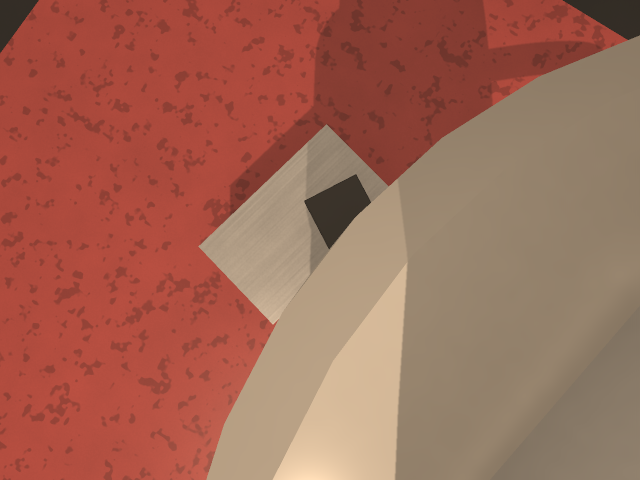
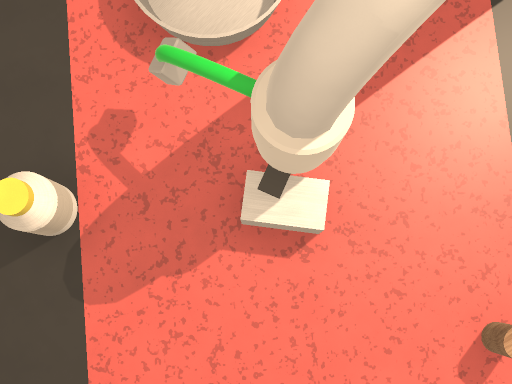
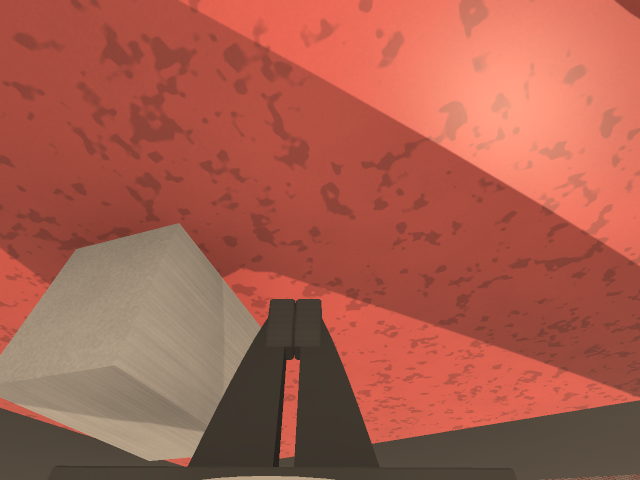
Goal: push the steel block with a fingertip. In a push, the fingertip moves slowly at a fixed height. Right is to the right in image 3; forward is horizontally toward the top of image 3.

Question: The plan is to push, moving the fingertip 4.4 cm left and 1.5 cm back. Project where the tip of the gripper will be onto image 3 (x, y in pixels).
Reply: (187, 327)

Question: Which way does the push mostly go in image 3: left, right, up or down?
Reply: left

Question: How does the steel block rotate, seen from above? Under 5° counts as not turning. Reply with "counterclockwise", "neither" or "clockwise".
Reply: neither

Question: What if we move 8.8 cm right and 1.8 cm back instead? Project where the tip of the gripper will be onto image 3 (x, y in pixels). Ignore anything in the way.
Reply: (519, 333)

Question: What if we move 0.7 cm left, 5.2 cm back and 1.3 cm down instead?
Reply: (289, 345)
